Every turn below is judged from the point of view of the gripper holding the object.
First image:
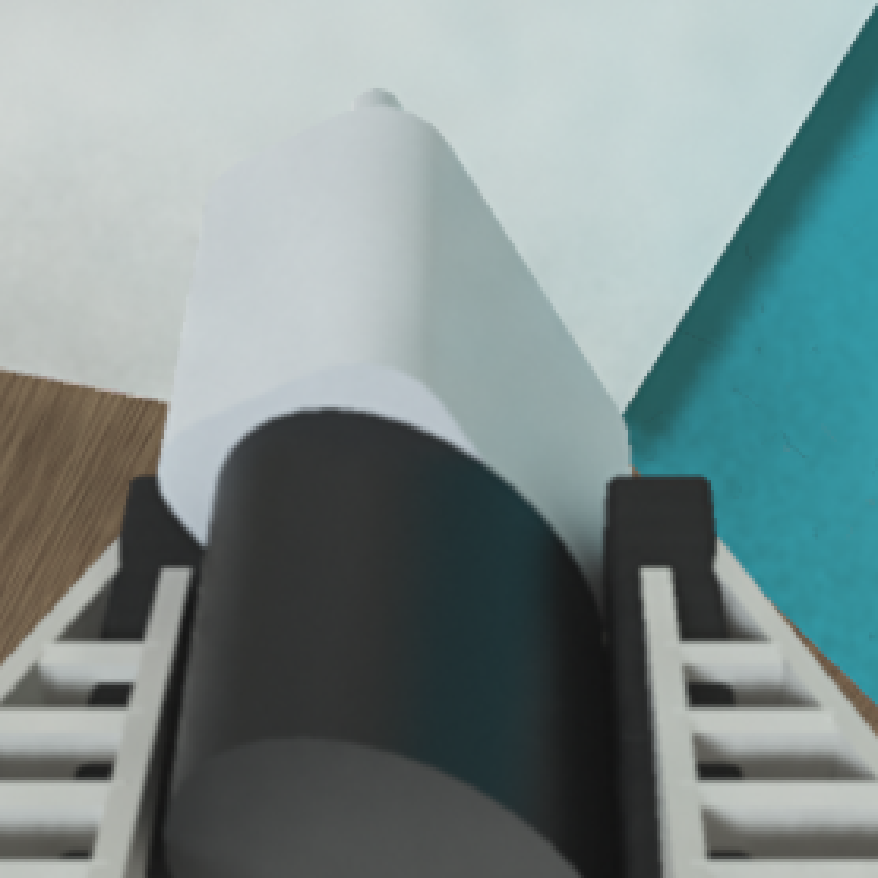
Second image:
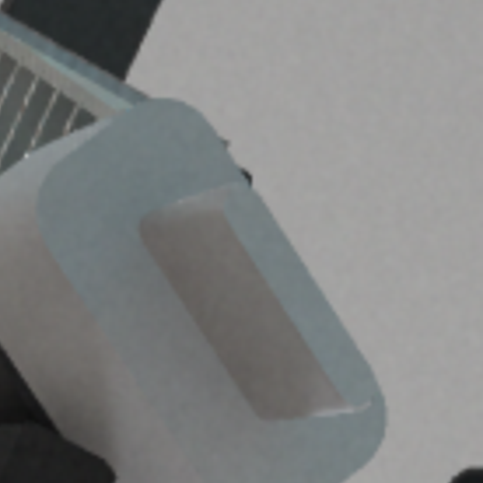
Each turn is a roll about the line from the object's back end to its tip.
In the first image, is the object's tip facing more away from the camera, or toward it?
away
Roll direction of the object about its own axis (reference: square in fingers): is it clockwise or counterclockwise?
counterclockwise
